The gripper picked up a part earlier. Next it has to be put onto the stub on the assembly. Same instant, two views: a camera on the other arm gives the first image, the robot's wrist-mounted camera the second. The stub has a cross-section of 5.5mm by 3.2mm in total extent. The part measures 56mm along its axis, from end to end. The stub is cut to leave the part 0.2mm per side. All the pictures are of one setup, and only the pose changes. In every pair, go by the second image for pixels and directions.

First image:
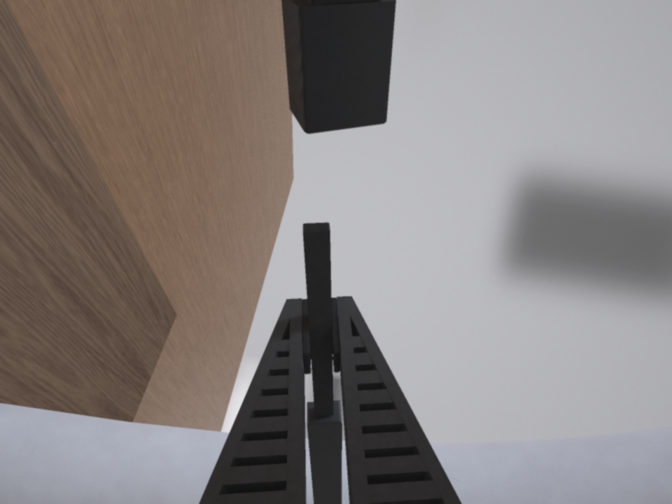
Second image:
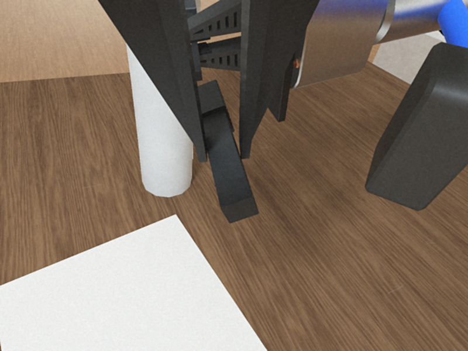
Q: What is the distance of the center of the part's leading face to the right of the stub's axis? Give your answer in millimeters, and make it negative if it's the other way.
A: 2.9

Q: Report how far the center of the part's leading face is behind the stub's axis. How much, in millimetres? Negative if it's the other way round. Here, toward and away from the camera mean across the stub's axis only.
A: -4.0

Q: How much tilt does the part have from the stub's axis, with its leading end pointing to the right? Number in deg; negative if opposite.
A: -4

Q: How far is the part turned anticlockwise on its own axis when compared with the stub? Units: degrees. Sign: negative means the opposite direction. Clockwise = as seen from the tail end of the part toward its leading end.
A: 14

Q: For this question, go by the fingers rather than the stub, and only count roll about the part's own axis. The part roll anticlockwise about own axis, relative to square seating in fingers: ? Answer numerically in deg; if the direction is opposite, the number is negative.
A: 14
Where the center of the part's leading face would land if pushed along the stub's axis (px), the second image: (203, 67)
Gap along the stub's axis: 22.8 mm

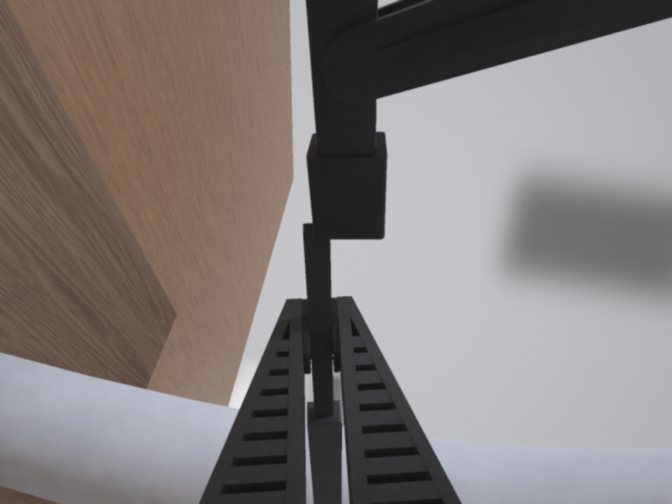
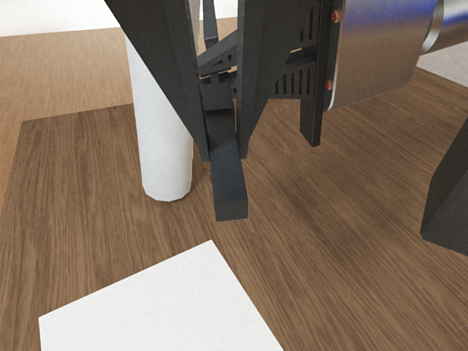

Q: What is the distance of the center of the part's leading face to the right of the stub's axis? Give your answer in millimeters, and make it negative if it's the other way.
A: 0.0

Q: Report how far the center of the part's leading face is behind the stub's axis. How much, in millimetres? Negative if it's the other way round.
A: -6.8

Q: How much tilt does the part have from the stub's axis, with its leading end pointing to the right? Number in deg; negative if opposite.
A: -2

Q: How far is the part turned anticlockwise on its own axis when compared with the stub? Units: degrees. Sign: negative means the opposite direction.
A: -7

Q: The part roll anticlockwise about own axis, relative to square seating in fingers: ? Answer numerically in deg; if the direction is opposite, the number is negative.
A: 0
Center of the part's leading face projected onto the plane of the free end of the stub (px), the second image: (216, 97)
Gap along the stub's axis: 0.5 mm

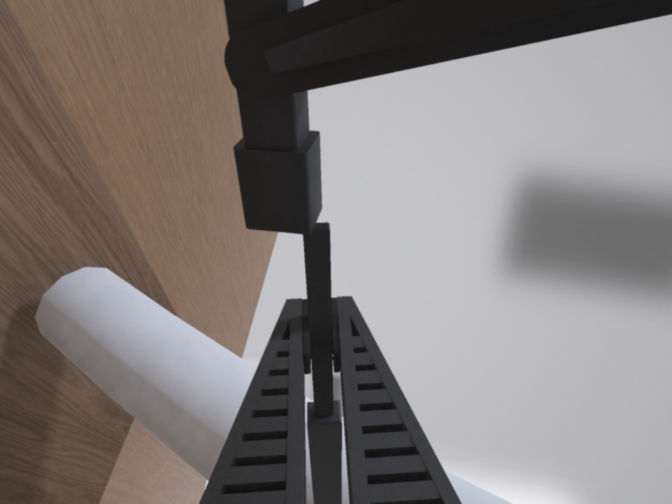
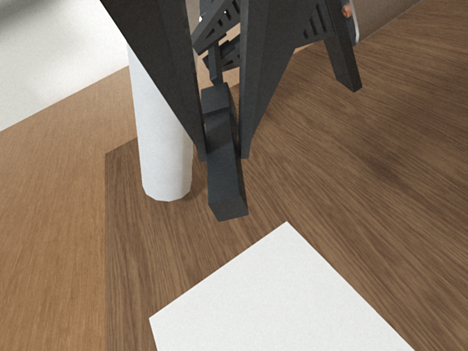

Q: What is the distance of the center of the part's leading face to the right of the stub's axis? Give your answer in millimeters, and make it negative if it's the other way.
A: 0.1

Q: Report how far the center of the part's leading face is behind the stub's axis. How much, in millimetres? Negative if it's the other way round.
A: 7.1

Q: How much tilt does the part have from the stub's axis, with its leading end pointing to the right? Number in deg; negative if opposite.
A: 0

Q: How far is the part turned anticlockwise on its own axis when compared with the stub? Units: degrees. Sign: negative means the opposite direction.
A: -14

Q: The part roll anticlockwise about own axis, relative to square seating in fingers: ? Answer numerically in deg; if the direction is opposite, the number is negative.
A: 14
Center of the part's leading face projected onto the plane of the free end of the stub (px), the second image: (218, 99)
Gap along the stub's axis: 0.1 mm

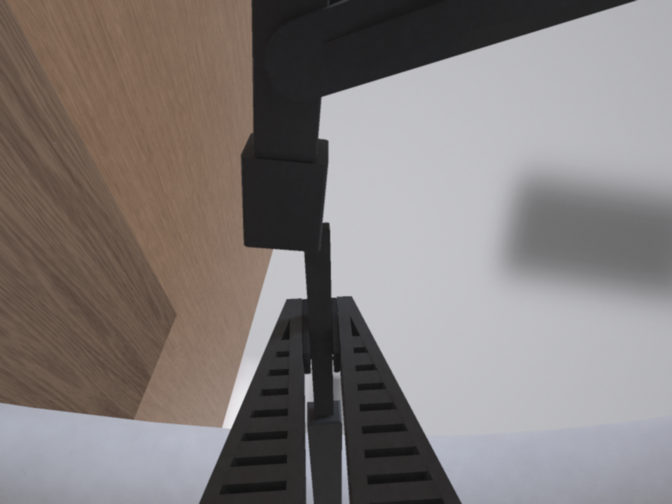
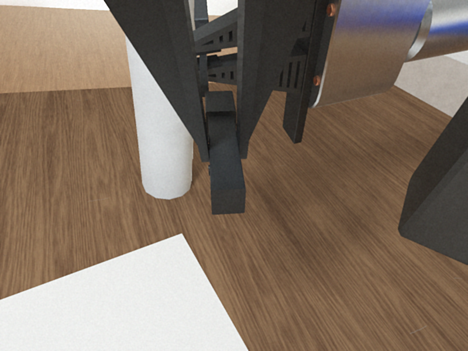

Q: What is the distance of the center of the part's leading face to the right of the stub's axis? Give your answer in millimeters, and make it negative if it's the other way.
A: 5.6

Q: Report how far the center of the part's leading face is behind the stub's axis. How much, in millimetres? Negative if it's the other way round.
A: 5.9

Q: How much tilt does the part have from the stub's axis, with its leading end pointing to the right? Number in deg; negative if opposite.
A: 0

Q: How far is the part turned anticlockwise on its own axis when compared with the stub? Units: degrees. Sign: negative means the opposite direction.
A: -3

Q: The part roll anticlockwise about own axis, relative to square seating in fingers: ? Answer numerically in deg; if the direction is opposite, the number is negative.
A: -3
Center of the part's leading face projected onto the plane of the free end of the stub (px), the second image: (218, 103)
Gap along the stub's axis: 1.9 mm

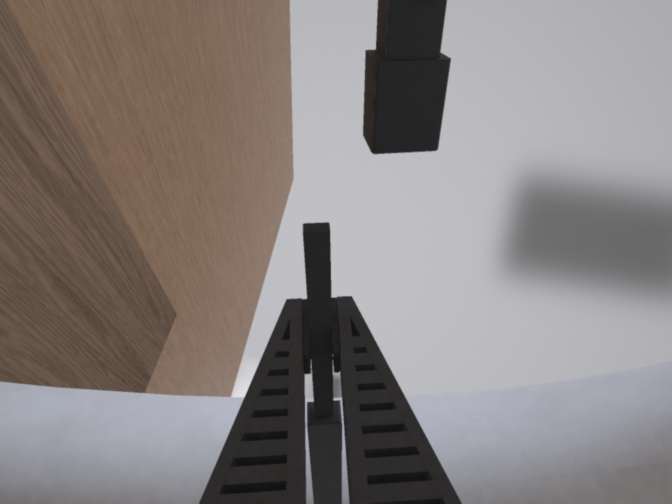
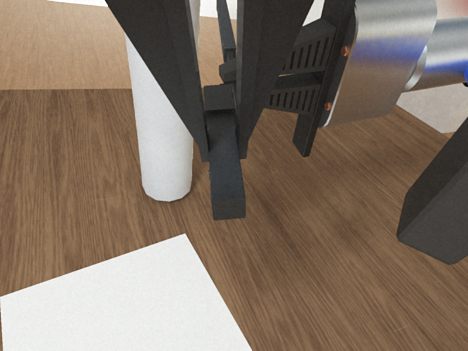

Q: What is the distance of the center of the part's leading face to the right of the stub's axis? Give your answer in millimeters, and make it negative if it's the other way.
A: -8.6

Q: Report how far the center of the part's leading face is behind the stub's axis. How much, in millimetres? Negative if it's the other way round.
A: -19.2

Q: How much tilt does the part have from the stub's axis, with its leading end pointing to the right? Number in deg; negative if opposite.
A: 0

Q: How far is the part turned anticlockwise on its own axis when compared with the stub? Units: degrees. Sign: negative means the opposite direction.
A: 3

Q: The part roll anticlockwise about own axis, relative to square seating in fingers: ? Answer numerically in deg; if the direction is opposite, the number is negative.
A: 0
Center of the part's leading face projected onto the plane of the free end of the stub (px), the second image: (217, 83)
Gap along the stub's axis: 12.6 mm

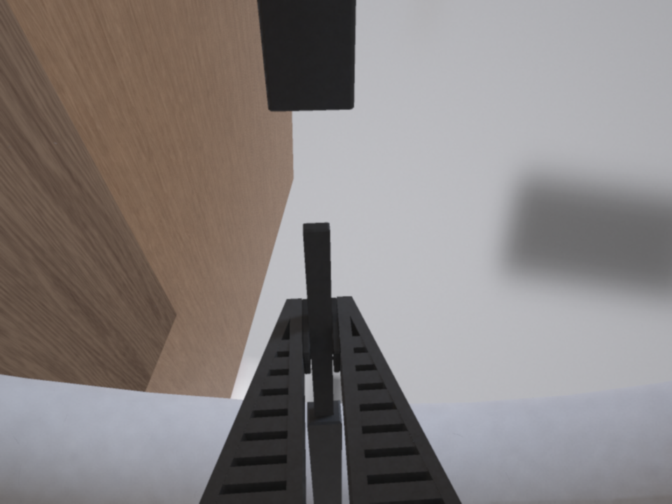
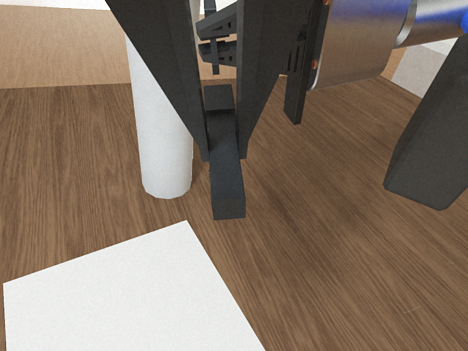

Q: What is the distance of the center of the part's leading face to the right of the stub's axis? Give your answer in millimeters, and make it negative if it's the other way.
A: 0.0

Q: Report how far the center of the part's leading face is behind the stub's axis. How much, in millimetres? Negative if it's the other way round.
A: 0.0

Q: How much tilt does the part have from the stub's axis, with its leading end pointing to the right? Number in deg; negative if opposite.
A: 0

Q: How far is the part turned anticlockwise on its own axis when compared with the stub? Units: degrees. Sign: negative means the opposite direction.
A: 0

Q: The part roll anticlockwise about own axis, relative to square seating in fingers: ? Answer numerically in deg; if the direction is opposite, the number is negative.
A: 0
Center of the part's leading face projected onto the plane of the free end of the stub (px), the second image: (215, 69)
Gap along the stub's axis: 24.5 mm
